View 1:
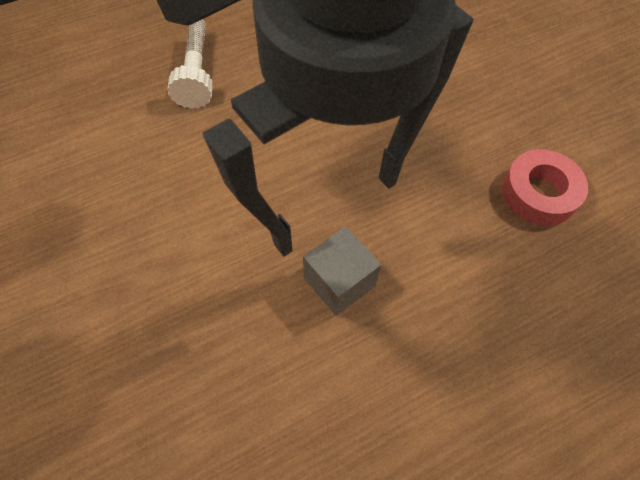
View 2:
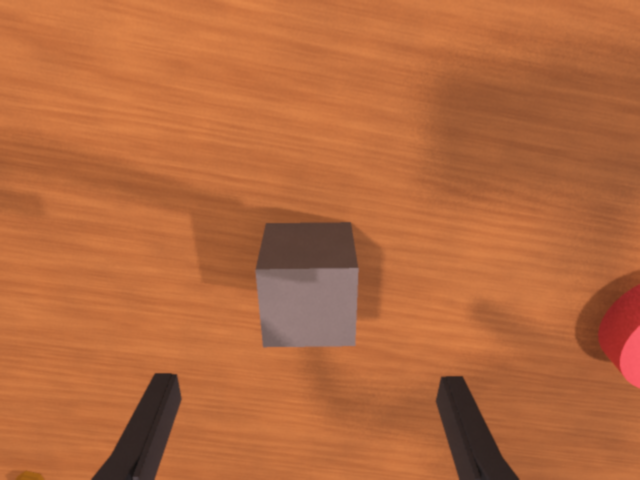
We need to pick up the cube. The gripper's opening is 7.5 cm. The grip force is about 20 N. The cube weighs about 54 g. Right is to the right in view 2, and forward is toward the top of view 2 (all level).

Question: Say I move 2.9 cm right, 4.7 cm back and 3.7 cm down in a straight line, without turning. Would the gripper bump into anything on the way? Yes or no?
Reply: No
